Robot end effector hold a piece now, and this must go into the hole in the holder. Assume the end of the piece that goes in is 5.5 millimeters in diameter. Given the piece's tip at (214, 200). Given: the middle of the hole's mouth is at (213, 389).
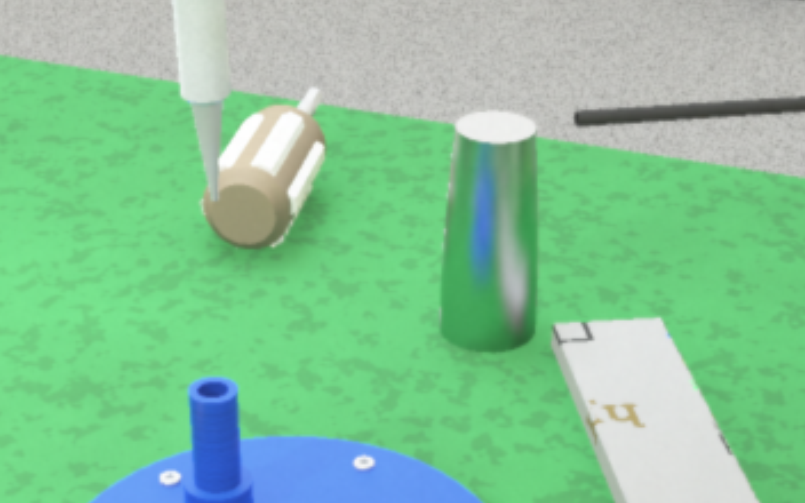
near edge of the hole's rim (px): (213, 398)
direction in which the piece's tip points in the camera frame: [0.01, 0.85, 0.53]
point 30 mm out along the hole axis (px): (205, 242)
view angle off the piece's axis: 64°
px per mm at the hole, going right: 5.5
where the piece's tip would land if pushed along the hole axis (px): (223, 383)
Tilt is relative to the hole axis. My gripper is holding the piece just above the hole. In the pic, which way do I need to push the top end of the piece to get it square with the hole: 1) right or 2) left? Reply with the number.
1
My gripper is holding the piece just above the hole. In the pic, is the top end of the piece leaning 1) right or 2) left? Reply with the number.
2
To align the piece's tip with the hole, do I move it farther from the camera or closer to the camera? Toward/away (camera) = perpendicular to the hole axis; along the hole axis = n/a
closer
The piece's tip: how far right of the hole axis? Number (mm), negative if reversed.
2.0
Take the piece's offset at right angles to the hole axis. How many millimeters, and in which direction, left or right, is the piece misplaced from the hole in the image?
2.0 mm, right
